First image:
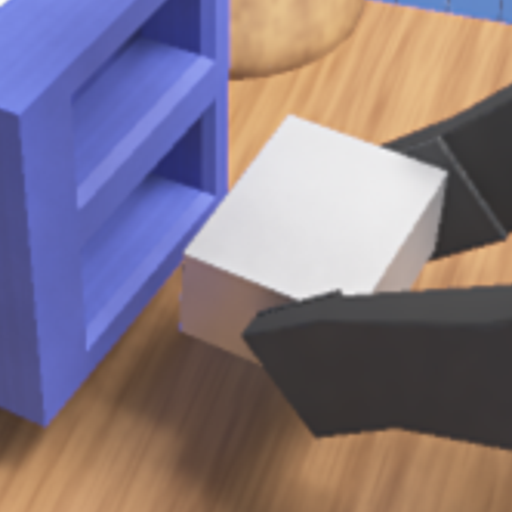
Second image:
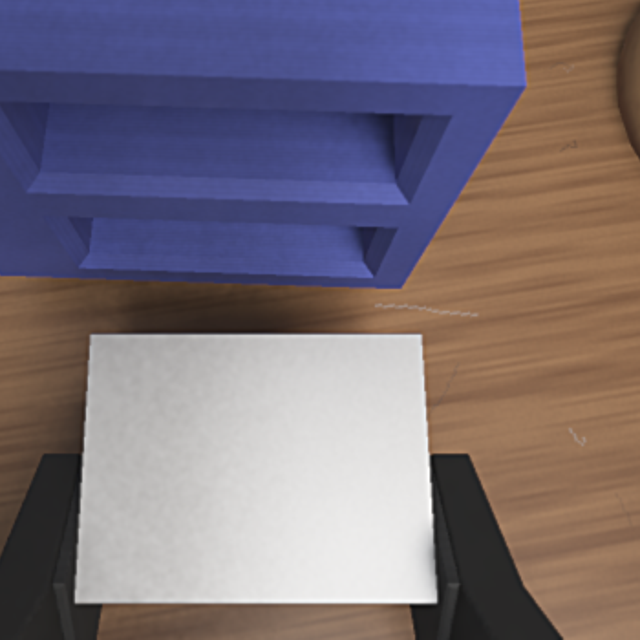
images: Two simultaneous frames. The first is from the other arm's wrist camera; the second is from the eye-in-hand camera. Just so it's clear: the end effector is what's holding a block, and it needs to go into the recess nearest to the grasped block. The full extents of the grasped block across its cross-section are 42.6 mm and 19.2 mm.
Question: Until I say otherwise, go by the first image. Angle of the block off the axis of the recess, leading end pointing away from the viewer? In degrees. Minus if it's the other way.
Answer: -4

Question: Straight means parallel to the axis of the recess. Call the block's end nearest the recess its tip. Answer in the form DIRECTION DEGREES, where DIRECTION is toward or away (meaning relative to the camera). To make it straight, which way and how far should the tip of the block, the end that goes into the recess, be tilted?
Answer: away 4

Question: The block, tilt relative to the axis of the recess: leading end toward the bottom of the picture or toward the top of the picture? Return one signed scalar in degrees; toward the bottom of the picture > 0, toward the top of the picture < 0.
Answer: -1

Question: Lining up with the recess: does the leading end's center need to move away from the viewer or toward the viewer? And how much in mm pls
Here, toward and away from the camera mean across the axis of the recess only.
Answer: Toward, 2.1 mm

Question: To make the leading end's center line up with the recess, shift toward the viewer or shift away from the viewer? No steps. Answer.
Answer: Toward

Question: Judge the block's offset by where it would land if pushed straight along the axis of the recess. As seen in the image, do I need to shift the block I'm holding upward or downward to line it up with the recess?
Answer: downward

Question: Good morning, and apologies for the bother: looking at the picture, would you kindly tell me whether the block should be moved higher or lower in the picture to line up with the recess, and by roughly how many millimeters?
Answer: Lower, by 5.5 mm
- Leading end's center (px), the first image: [235, 219]
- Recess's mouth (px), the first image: [152, 221]
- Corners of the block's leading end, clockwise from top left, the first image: [288, 114], [281, 190], [178, 330], [182, 252]
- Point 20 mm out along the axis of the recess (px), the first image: [248, 257]
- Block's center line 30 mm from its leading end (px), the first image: [386, 278]
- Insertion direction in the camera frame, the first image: [-0.85, -0.29, 0.45]
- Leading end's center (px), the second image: [256, 343]
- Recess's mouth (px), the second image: [223, 249]
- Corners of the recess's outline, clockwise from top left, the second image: [59, 221], [381, 232], [363, 274], [87, 264]
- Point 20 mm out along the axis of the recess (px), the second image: [216, 385]
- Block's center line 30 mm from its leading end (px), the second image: [256, 577]
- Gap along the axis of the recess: 14.4 mm
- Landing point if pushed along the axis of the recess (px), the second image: [259, 245]
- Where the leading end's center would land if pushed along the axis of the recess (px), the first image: [167, 194]
